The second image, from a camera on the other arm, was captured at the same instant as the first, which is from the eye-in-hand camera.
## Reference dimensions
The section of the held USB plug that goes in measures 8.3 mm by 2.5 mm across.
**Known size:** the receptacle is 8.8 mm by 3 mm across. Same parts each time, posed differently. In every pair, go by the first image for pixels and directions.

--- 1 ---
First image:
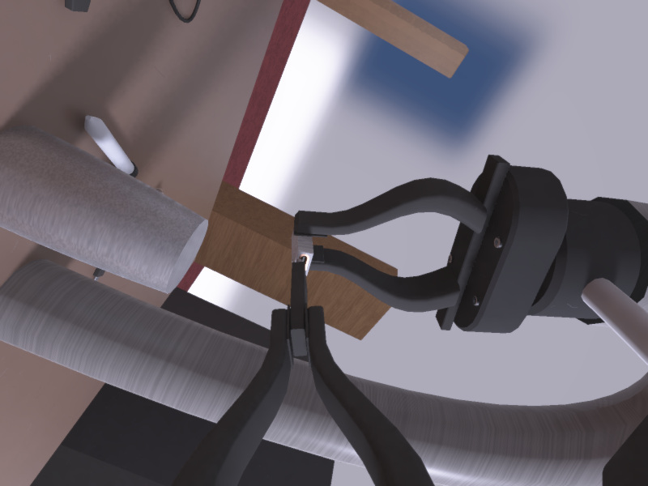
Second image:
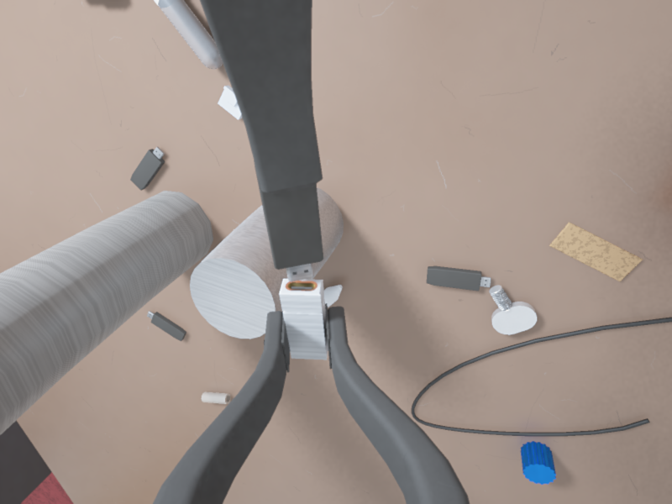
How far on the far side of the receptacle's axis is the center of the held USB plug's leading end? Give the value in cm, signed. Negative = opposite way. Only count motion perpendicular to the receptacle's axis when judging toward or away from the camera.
-0.03
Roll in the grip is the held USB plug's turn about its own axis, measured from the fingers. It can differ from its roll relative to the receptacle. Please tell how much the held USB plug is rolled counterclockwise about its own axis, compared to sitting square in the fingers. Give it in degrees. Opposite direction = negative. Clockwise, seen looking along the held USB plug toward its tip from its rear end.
0
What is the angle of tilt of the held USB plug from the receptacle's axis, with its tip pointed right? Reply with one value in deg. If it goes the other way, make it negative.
2
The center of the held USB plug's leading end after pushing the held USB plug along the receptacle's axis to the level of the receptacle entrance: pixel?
(299, 263)
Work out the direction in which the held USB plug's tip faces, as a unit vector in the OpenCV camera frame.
[-0.05, -0.53, 0.85]

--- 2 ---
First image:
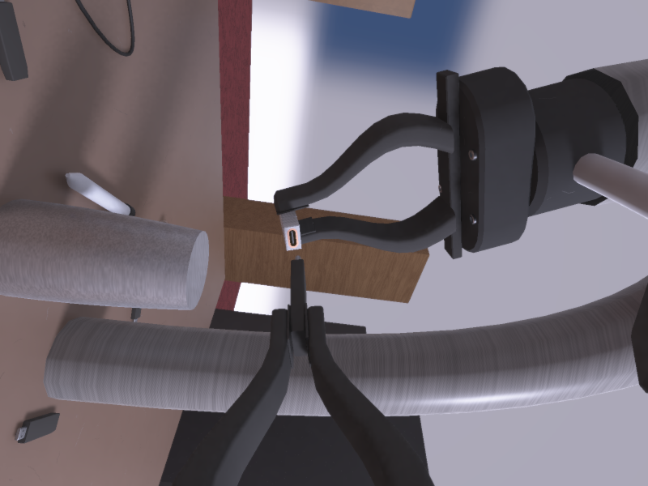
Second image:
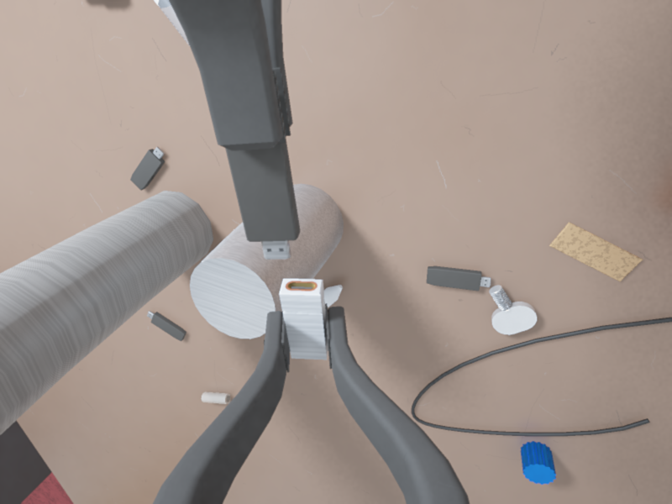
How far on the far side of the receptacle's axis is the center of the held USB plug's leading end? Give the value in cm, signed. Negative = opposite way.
0.58
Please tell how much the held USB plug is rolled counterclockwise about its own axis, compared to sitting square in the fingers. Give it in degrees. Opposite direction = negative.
0
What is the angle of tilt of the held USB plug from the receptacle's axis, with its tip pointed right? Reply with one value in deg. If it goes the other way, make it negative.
8
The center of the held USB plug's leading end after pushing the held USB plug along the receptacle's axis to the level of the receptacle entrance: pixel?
(295, 248)
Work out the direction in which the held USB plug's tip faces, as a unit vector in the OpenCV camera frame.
[-0.06, -0.57, 0.82]

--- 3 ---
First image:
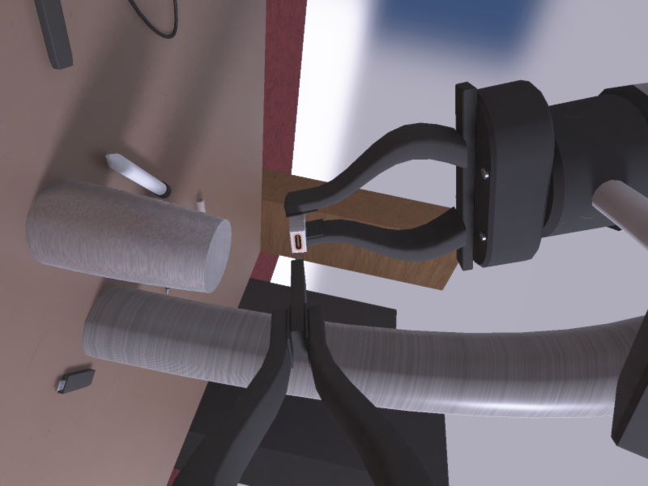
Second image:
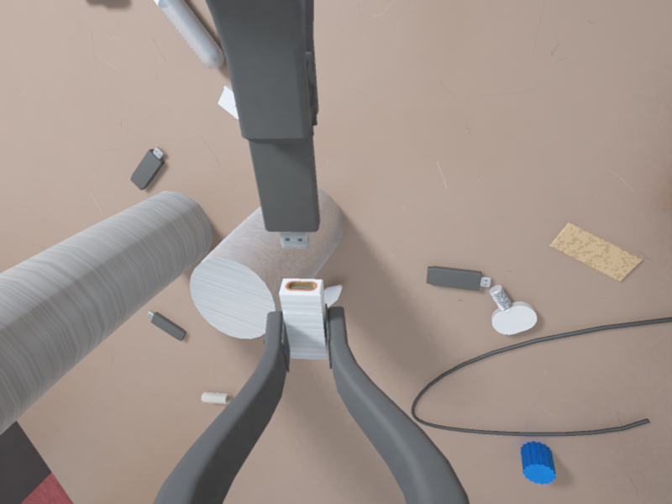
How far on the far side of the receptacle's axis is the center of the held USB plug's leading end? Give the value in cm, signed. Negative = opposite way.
0.00
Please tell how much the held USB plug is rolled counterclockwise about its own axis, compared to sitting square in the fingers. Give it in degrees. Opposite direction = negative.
0
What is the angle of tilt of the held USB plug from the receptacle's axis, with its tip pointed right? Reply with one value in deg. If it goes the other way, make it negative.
0
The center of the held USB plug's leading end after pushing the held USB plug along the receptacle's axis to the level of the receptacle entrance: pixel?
(298, 242)
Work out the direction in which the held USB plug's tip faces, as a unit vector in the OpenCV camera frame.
[-0.06, -0.57, 0.82]

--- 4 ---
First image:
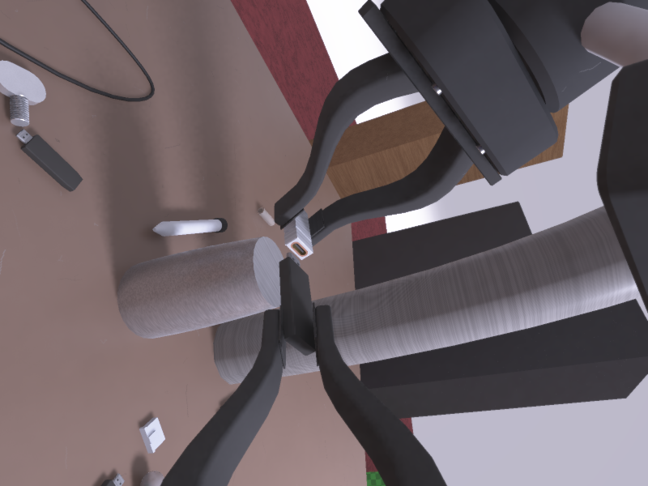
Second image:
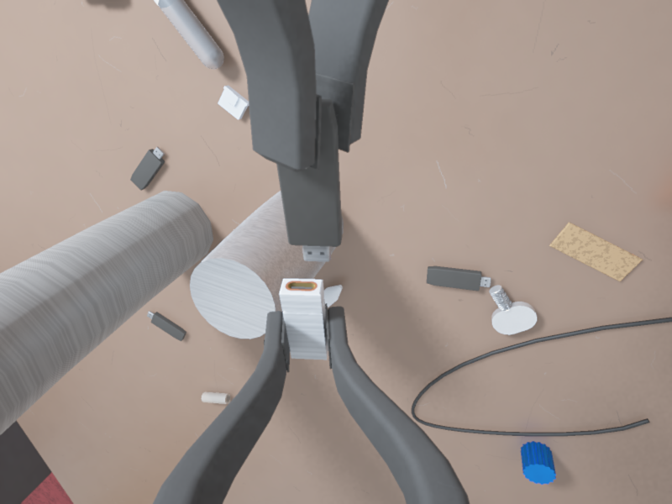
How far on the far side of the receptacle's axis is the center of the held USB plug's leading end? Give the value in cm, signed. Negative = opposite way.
-0.51
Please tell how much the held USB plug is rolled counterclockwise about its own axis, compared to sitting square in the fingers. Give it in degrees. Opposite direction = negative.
30
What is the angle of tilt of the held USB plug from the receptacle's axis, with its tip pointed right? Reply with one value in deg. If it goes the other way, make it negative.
0
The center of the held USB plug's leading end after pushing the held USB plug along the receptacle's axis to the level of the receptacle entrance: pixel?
(291, 241)
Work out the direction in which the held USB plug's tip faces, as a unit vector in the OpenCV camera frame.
[-0.12, -0.63, 0.76]

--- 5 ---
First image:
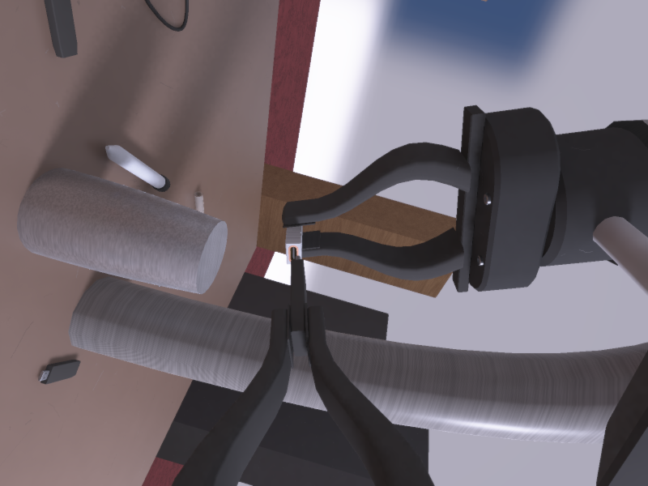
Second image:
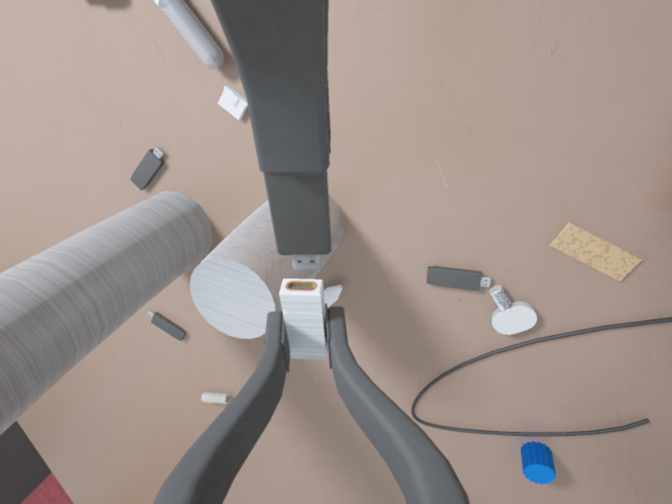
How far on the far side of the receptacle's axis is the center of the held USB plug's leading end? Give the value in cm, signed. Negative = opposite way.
-0.34
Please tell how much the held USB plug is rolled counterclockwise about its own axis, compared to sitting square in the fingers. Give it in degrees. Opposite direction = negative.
0
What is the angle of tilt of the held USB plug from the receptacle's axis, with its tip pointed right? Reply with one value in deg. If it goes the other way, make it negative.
-2
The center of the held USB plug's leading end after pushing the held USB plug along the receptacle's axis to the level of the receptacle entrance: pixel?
(299, 248)
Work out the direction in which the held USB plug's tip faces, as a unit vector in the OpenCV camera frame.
[-0.06, -0.57, 0.82]

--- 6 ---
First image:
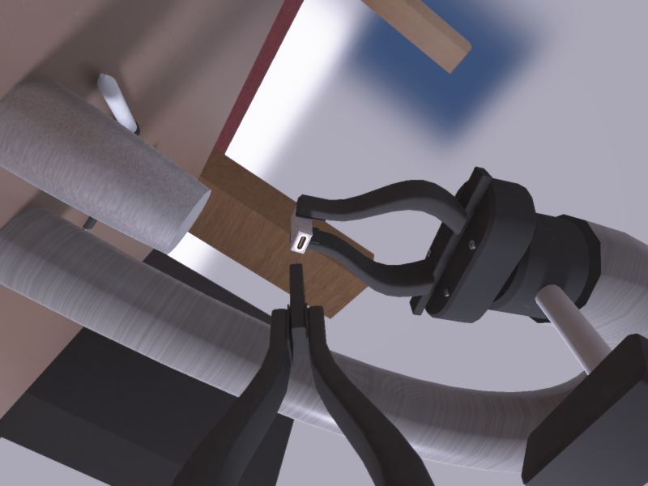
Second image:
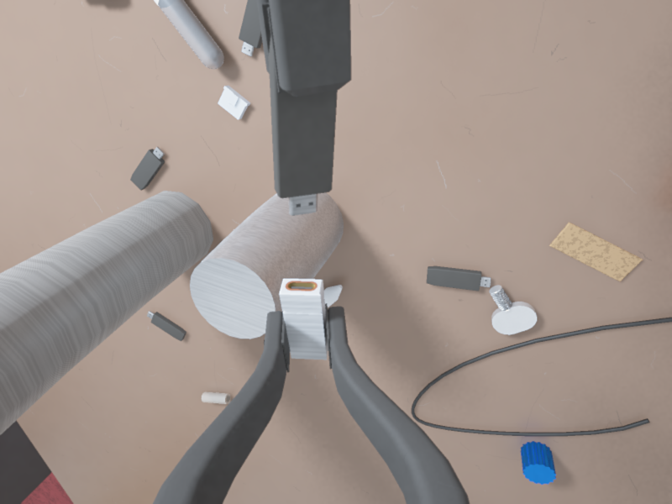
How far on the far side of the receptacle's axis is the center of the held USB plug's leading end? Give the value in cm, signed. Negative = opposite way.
-0.37
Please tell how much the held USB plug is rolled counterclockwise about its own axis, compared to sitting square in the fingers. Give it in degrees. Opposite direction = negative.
0
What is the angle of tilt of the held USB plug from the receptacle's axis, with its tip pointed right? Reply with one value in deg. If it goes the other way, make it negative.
-1
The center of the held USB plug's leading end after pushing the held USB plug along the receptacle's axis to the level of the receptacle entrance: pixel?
(296, 236)
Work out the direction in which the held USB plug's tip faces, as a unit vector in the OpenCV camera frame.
[-0.08, -0.49, 0.87]
